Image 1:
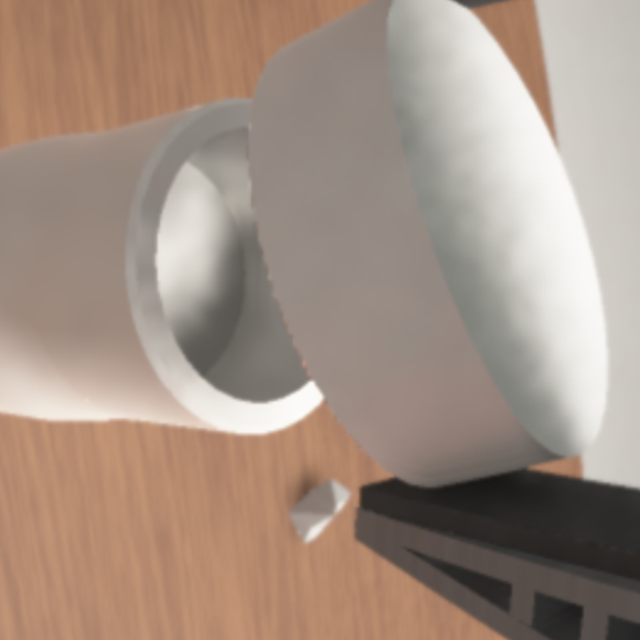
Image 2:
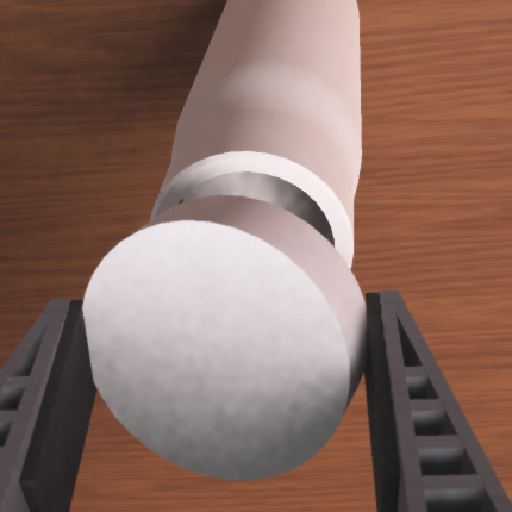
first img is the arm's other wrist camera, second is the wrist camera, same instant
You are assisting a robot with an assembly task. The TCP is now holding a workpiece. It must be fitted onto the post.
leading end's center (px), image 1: (391,255)
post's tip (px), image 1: (265,264)
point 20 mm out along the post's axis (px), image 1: (427,252)
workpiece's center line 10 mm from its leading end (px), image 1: (494,218)
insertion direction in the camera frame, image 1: [-0.60, 0.07, 0.79]
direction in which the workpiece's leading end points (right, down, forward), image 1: [-0.70, 0.31, 0.64]
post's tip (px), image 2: (250,249)
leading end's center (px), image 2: (241,323)
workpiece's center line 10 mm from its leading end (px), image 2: (216,352)
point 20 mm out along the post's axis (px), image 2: (237,318)
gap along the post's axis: 1.79 cm
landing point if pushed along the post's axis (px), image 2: (252,261)
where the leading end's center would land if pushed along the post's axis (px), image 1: (248,266)
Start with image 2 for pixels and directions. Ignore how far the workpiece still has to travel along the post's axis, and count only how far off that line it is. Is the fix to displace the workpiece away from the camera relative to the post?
No
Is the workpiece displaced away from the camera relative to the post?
Yes
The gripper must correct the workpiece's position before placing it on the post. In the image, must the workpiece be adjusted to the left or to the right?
To the left
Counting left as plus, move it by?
0.6 mm
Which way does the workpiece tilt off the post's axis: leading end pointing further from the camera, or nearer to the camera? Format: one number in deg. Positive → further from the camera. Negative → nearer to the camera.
7
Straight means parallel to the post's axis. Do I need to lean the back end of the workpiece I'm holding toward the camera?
No.
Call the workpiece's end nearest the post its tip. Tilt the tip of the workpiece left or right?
Left
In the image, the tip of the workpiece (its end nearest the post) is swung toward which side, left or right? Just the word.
right
